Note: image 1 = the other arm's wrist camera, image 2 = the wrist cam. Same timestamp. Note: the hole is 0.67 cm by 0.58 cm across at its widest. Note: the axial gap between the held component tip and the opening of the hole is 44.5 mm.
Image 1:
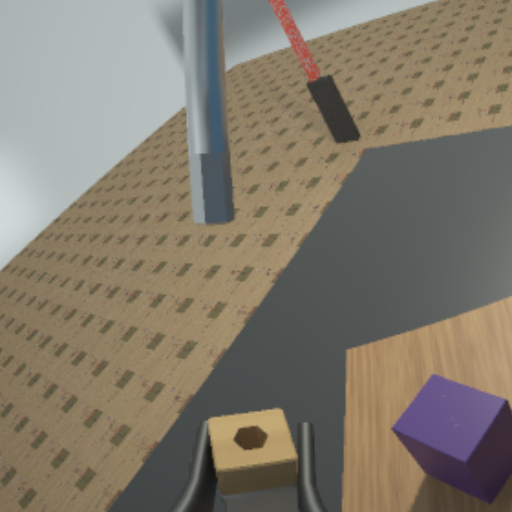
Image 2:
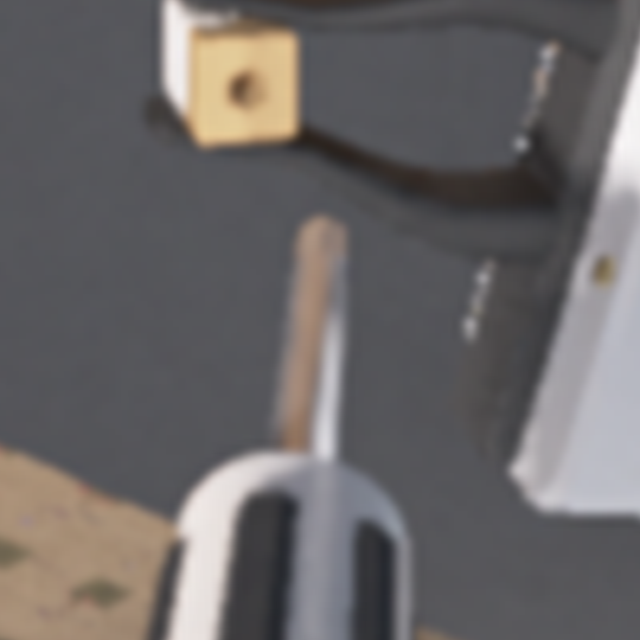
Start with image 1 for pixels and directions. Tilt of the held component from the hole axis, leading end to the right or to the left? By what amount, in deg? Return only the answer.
1° right

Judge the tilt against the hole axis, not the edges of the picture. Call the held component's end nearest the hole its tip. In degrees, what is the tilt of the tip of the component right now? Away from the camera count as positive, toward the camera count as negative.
-19°

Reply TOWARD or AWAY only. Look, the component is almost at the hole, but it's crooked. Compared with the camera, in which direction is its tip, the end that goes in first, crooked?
TOWARD

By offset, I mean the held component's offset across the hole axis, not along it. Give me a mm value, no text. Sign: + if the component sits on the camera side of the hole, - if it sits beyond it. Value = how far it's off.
-2.0

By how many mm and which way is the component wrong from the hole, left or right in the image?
2.3 mm left

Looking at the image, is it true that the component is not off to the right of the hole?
Yes
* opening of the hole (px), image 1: (250, 437)
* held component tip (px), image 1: (214, 223)
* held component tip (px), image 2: (324, 238)
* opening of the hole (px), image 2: (248, 90)
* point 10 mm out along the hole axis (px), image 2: (266, 115)
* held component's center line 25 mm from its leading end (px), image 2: (313, 338)
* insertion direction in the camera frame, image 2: [-0.34, -0.22, 0.91]
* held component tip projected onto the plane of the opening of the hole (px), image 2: (232, 106)
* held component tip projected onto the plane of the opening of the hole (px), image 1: (237, 431)

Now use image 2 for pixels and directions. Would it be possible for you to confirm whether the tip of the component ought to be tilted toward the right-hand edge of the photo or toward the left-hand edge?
It ought to be tilted toward the left-hand edge.

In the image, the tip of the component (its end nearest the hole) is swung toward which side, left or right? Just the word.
right
